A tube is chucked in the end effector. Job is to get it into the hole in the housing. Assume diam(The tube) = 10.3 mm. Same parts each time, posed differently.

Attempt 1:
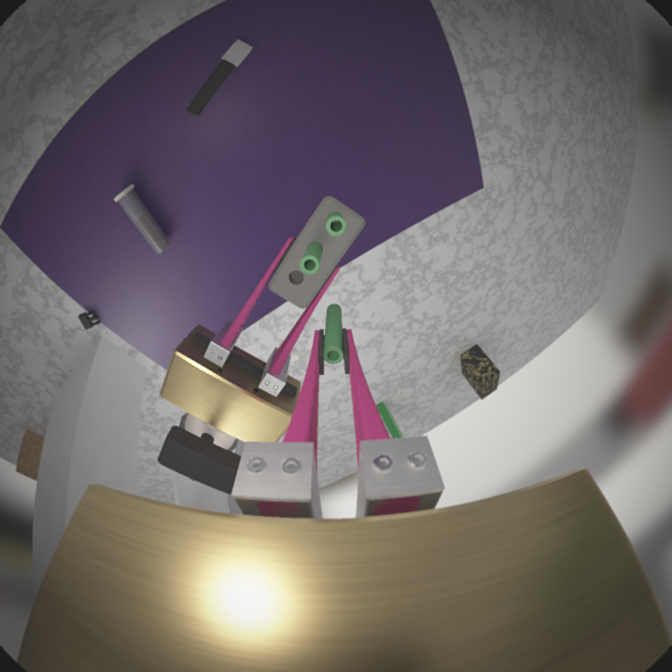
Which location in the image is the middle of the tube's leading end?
[334, 310]

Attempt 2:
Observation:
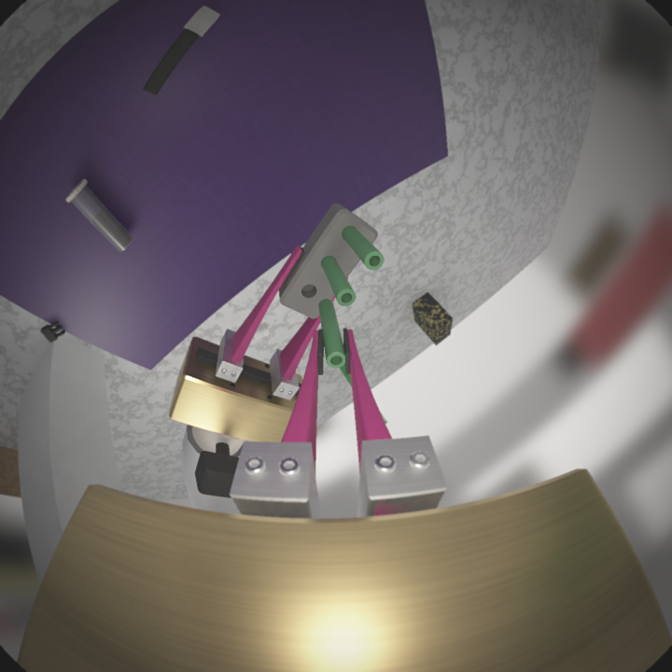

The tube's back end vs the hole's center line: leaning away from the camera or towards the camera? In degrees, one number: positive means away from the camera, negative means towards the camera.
-5

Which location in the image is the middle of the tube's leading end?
[326, 305]

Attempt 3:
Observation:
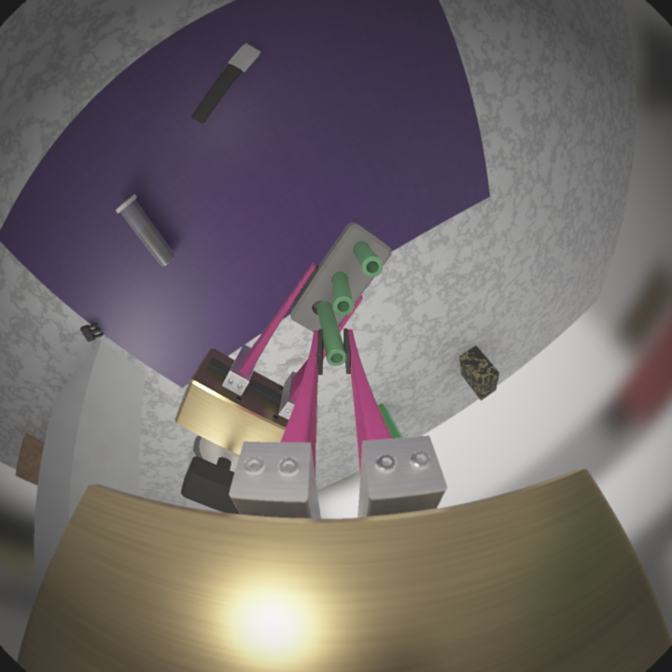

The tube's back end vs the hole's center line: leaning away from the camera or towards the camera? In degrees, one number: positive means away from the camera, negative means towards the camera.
3

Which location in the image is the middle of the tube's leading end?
[324, 308]
